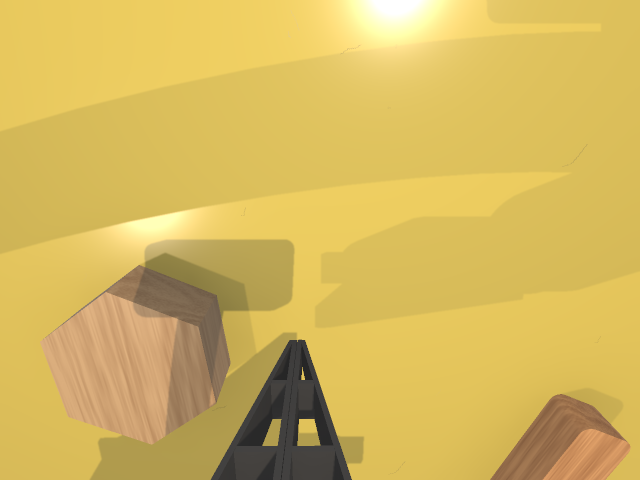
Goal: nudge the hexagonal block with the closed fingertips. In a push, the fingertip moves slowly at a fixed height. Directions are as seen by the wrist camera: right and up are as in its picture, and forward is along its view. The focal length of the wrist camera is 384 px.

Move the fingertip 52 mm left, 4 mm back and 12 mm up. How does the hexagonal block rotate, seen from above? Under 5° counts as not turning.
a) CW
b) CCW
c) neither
b

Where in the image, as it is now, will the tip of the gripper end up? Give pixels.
(174, 325)

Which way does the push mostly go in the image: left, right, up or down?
left

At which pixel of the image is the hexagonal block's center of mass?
(145, 353)

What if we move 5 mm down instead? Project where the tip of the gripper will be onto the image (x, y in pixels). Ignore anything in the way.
(297, 361)

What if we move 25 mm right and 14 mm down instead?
(354, 384)

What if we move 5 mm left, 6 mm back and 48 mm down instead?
(285, 469)
